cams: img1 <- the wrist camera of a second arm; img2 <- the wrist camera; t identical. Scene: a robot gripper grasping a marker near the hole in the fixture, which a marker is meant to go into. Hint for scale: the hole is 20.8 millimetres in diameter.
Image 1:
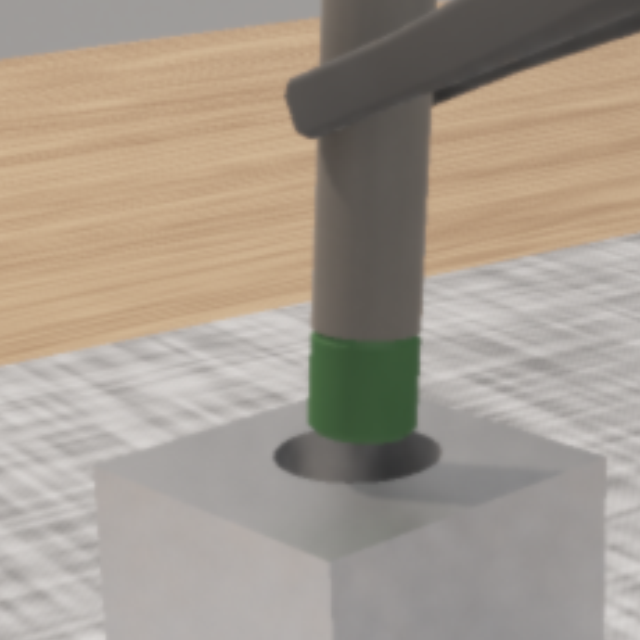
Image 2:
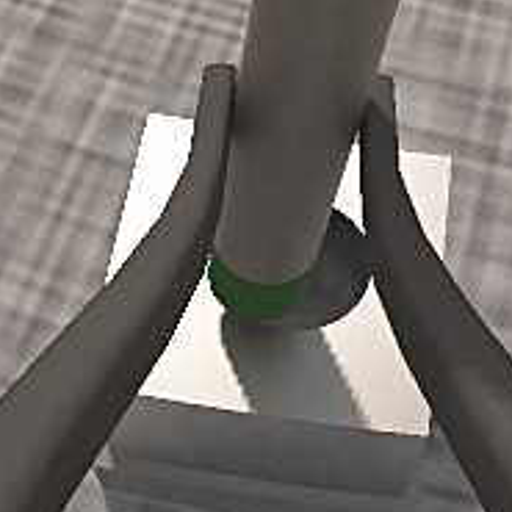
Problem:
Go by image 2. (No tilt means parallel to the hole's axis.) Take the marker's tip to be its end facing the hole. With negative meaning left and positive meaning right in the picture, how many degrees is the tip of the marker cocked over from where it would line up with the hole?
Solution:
-6°
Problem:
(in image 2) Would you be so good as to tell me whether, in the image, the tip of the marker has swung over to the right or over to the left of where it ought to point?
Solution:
It has swung 6° over to the left.
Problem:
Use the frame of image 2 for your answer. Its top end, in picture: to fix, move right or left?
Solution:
left
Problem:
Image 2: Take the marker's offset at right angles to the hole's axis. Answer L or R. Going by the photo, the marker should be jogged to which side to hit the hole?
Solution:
R
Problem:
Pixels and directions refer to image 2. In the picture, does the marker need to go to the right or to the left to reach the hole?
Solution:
It needs to go to the right.
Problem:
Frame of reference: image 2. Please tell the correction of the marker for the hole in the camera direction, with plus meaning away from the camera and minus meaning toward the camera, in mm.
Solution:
+5.4 mm
